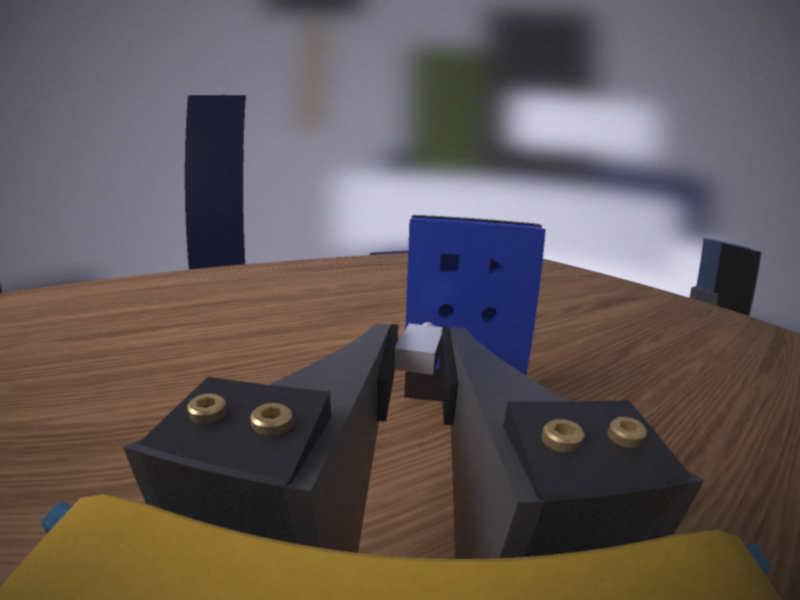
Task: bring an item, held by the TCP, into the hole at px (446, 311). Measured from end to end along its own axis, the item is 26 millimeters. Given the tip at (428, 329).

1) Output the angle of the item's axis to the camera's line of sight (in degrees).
22
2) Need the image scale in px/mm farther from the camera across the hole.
2.7
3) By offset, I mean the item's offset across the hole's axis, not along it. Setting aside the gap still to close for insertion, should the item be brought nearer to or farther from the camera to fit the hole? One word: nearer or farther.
nearer
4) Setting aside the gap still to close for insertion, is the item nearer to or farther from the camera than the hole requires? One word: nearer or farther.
farther
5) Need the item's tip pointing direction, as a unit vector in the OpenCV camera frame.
[0.22, -0.26, 0.94]
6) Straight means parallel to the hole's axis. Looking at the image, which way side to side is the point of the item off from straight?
Right
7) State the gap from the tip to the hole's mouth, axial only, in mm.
10.6
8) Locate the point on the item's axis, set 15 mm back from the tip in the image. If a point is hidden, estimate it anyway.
(420, 346)
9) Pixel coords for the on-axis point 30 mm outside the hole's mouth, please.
(440, 342)
